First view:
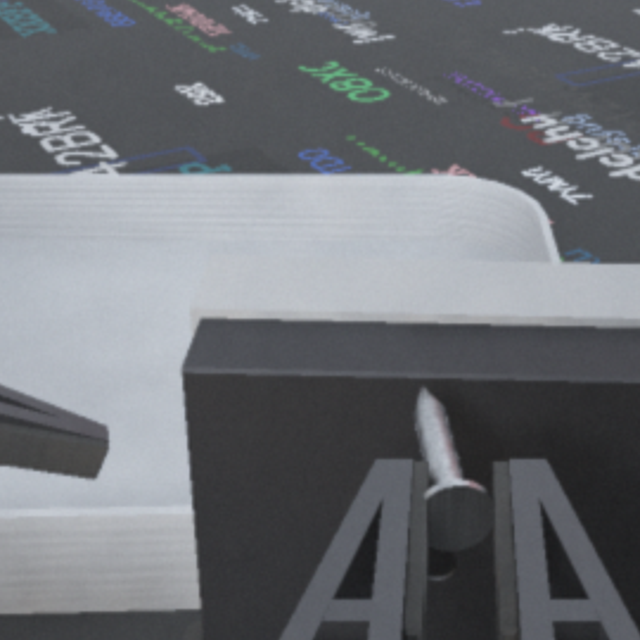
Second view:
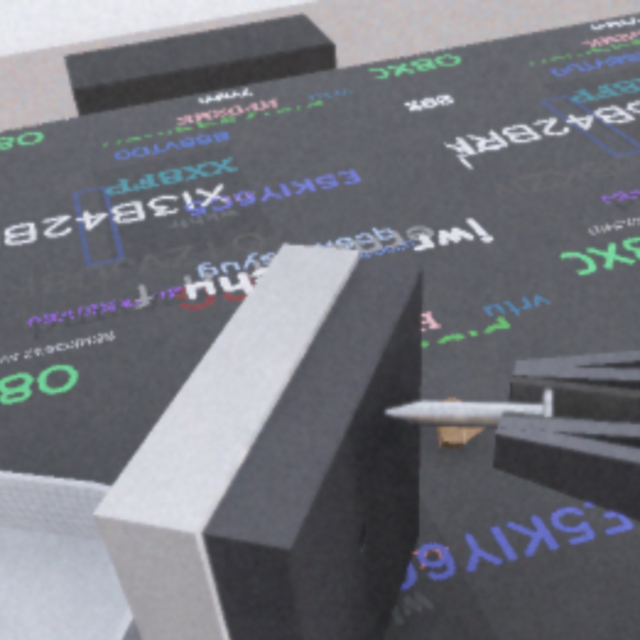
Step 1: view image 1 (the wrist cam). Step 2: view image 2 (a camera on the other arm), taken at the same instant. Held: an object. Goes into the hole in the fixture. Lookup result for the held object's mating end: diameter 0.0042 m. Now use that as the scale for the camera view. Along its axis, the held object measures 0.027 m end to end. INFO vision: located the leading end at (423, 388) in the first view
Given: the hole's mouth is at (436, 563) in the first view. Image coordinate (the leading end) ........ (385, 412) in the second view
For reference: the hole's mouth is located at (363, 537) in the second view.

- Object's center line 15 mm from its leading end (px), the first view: (439, 455)
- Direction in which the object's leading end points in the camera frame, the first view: [-0.16, -0.43, 0.89]
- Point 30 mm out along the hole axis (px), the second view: (508, 562)
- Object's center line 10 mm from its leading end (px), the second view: (444, 414)
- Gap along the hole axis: 6.1 mm
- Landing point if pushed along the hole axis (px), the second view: (351, 407)
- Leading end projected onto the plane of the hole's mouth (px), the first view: (424, 364)

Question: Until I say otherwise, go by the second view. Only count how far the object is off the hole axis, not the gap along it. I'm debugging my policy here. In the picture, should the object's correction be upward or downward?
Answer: Downward

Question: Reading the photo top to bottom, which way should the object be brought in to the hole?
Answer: Toward the bottom

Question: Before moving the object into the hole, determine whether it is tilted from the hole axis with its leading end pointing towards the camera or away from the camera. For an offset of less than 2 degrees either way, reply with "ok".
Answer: Towards

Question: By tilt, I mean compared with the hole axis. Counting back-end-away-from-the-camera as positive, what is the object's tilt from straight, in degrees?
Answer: 7 degrees

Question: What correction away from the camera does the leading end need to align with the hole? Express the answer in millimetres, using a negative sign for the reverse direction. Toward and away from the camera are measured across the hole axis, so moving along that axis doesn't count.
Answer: 24.9

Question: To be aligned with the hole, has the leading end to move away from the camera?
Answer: Yes
